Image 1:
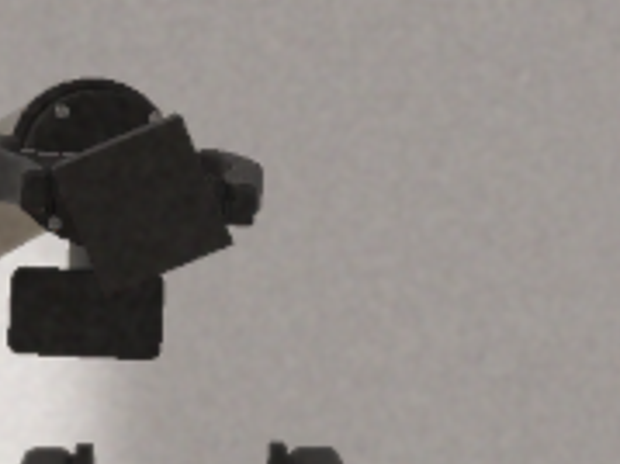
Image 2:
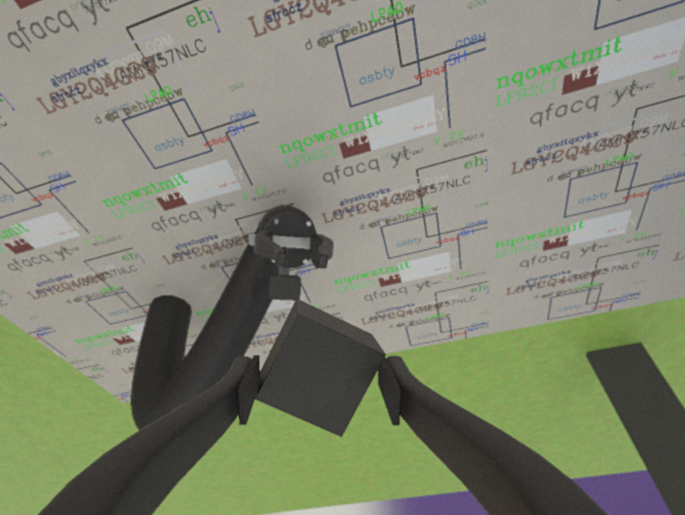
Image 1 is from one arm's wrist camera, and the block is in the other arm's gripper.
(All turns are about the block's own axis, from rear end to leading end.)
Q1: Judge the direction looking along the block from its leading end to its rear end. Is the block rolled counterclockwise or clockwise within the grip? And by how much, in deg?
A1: 27° counterclockwise
